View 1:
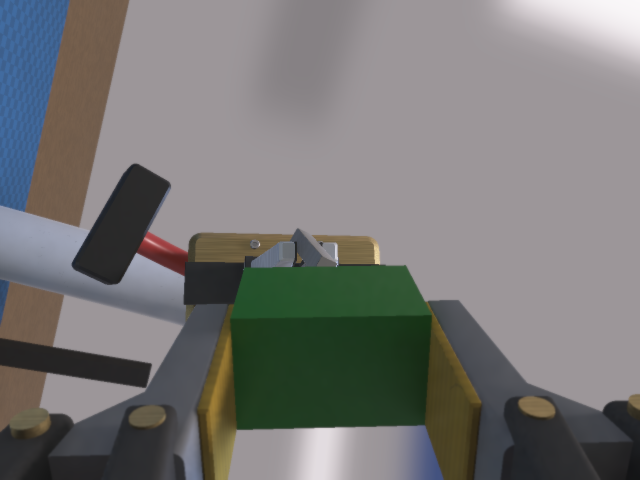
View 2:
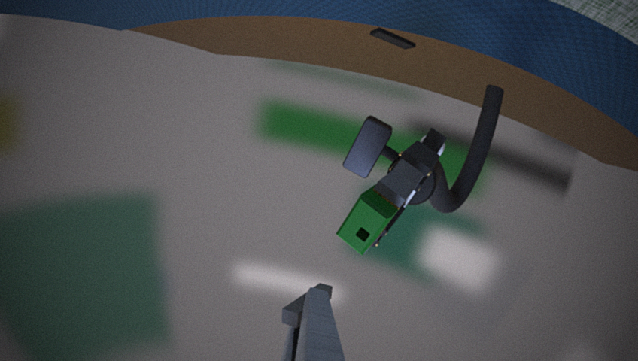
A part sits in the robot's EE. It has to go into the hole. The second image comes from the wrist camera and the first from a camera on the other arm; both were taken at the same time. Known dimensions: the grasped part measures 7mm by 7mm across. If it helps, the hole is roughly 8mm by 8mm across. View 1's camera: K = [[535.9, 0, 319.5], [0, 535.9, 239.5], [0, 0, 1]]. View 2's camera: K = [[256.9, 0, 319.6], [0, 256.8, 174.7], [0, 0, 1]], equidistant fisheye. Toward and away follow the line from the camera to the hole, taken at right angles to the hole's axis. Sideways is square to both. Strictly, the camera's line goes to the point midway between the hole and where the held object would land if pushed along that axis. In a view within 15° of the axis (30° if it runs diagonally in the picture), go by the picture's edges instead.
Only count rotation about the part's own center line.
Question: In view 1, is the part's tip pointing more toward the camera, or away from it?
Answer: Toward
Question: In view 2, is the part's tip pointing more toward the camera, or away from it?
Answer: Away
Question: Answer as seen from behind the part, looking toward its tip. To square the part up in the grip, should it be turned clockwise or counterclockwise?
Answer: Clockwise
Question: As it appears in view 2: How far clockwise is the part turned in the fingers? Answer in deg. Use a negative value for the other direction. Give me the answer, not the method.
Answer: -27
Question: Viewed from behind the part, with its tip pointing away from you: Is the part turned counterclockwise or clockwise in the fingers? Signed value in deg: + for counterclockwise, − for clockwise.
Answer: 27
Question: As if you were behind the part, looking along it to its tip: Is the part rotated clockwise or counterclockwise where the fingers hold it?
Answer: Counterclockwise
